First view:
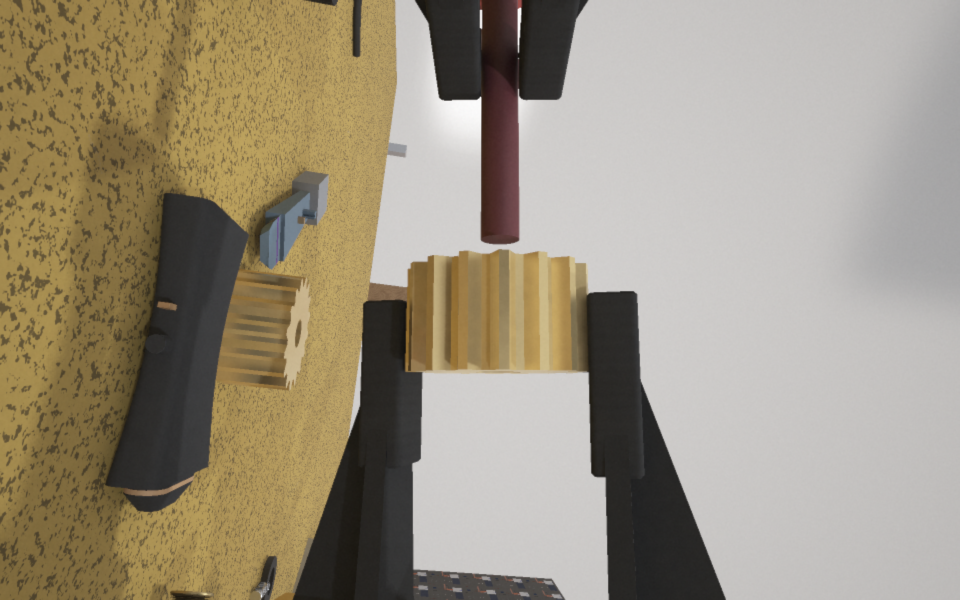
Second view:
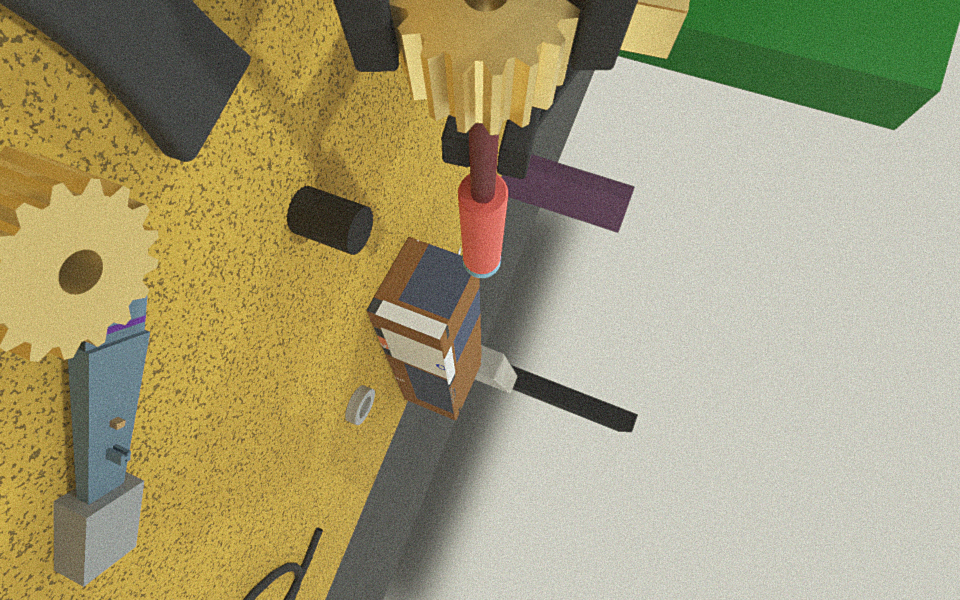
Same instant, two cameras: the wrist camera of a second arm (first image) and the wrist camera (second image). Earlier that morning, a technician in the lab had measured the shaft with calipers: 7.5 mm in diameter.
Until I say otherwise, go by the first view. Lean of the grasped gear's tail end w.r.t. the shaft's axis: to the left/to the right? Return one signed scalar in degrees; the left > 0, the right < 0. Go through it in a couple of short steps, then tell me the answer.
Leading end at [497, 270]
10 mm back along its center line: [497, 323]
If it were straight, that would be at [497, 323]
The difference has a component of 0.0 px to the right
At about 5.43 px/mm, that's 0.0 / 5.43 = 0.0 mm
Its tail end leans asin(0.0 / 10) = 0° that way
Final answer: 0
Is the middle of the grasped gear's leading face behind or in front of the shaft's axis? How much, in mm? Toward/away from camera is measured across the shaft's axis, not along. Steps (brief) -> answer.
The first view: leading end at [497, 270], shaft at [500, 239]
The second view: leading end at [484, 61], shaft at [484, 88]
Let g be the gap along the axis, d the offset away from the first view's camera, and s the offset to the right in the first view
s ≈ -0.5 mm
In the first view it looks 5.7 mm out along the axis: 0.97 g + 0.25 d = 5.7
In the second view it looks 5.1 mm out along the axis: 0.56 g - 0.81 d - 0.16 s = 5.1
Solving: g = 6.3 mm, d = -1.8 mm
Final answer: in front, 1.8 mm
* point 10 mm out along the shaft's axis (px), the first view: [500, 291]
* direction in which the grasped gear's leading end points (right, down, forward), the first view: [0.00, -0.99, 0.15]
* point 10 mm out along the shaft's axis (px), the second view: [485, 58]
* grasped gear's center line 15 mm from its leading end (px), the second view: [485, 7]
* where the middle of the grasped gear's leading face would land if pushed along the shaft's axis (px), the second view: [484, 81]
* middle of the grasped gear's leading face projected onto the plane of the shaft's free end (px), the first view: [497, 237]
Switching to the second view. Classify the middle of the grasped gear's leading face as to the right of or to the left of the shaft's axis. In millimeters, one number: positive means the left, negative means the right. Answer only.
0.2
